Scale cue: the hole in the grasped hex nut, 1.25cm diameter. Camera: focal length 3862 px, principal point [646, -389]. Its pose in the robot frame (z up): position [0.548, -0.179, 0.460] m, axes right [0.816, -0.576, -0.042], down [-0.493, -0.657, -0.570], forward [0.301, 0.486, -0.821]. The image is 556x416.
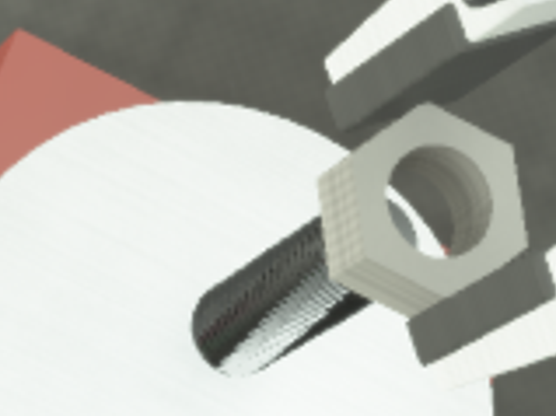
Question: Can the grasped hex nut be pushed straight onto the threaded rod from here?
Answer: Yes. It's lined up and straight, so push it straight on.
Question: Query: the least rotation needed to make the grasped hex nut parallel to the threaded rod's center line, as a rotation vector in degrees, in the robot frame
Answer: [0, 0, 0]
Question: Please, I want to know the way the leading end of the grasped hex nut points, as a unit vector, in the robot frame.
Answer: [-0.31, 0.41, -0.86]
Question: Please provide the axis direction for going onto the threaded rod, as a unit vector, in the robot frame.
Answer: [-0.31, 0.40, -0.86]
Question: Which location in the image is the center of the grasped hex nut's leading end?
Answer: [402, 223]
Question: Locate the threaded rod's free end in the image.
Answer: [372, 242]
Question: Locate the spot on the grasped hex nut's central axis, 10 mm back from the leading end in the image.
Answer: [439, 201]
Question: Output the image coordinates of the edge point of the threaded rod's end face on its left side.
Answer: [324, 236]
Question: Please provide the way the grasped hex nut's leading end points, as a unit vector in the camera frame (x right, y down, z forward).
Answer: [-0.45, 0.37, 0.81]
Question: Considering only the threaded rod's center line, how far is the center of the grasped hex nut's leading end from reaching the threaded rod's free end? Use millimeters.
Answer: 9 mm
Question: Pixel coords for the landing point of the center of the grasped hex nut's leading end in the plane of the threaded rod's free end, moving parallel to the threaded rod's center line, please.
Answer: [371, 243]
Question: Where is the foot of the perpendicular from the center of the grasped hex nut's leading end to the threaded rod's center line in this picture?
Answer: [402, 223]
